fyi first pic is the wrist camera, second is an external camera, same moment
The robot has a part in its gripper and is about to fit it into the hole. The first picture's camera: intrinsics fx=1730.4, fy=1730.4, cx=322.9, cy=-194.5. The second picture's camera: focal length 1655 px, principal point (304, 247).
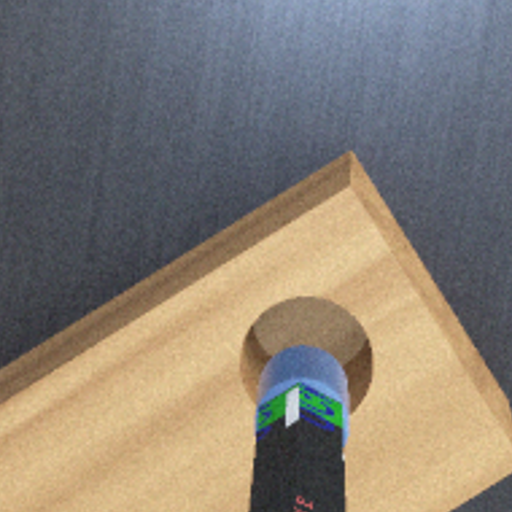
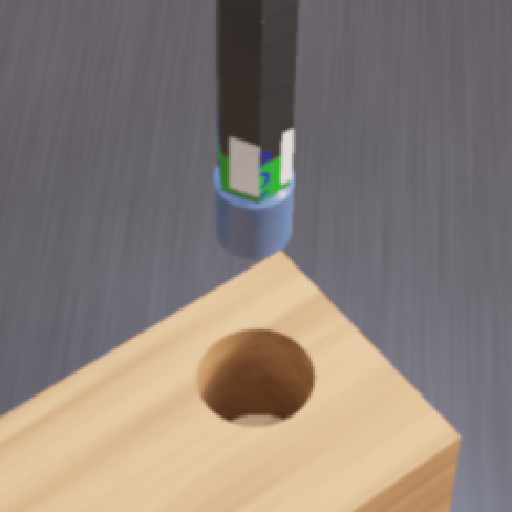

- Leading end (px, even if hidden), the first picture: (303, 386)
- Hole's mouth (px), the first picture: (306, 363)
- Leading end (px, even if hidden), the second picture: (253, 233)
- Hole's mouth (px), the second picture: (255, 376)
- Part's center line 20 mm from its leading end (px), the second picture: (254, 128)
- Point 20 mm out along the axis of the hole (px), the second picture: (253, 287)
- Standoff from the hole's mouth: 24.6 mm
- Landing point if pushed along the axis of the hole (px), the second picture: (255, 346)
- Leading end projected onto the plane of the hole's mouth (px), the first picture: (309, 321)
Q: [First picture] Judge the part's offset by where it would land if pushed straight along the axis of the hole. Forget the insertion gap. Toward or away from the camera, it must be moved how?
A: Away from the camera
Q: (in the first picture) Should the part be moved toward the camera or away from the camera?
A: away from the camera
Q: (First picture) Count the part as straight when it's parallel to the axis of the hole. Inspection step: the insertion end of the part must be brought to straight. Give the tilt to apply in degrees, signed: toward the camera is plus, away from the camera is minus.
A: -2°
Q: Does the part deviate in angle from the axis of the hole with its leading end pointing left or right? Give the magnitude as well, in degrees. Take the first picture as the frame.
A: 1° left
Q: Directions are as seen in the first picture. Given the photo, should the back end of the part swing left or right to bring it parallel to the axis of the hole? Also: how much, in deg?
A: 1° left
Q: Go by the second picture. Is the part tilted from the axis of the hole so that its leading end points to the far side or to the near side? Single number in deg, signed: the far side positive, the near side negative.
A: 2
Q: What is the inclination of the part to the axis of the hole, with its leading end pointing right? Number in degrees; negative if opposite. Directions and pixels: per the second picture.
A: -1
